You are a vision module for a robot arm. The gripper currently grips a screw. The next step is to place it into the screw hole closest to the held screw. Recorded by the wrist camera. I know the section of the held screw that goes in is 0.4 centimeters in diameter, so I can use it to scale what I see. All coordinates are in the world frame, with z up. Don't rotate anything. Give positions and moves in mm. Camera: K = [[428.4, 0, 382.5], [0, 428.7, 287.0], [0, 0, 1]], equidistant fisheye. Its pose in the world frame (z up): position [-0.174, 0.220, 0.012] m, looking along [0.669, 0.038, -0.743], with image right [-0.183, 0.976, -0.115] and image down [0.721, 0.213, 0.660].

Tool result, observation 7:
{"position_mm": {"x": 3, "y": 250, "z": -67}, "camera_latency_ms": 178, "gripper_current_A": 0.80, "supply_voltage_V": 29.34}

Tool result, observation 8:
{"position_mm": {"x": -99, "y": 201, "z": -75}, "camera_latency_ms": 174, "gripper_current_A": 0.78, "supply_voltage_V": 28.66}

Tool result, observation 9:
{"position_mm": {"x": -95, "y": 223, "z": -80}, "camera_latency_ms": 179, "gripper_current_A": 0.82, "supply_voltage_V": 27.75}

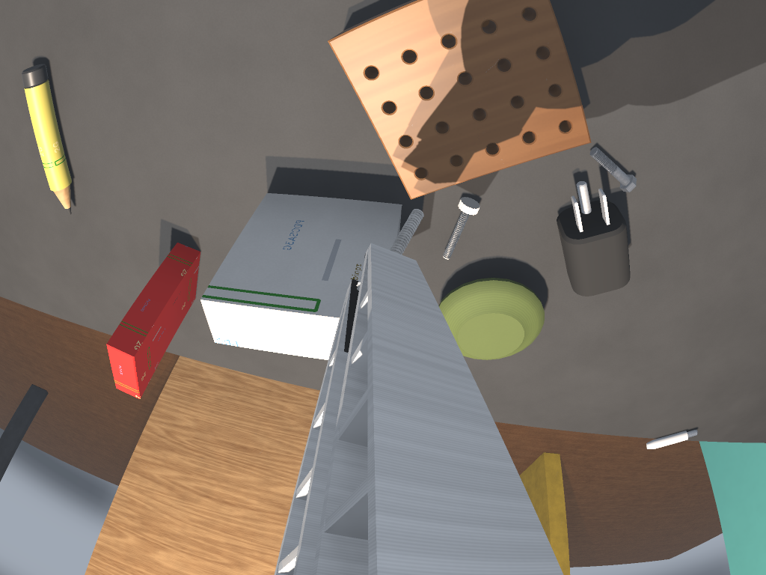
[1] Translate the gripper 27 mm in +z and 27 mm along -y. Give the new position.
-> {"x": -95, "y": 196, "z": -53}

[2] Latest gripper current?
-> 0.82 A

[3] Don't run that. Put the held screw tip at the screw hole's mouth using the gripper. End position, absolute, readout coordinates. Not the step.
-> {"x": -92, "y": 223, "z": -114}
